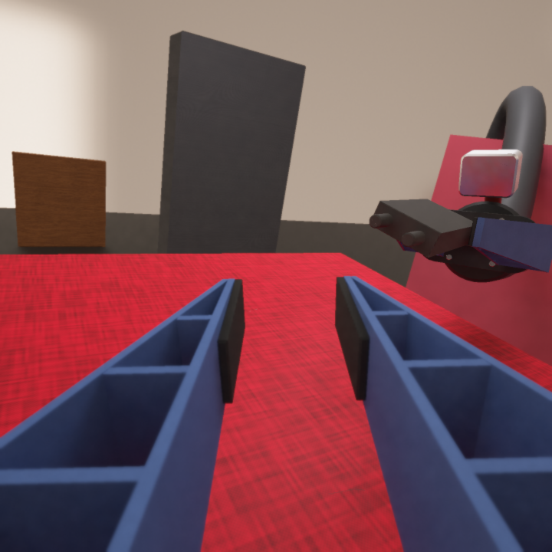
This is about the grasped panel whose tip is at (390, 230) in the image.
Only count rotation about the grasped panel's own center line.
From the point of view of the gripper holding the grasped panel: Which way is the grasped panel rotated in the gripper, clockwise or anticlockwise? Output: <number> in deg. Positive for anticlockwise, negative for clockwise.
+20

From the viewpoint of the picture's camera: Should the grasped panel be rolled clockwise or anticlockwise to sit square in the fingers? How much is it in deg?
Anticlockwise, 20 degrees

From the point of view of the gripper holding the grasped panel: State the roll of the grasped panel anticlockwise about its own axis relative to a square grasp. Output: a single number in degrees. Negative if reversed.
+20

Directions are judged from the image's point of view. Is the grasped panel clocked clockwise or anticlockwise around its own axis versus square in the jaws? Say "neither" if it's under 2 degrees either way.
Clockwise
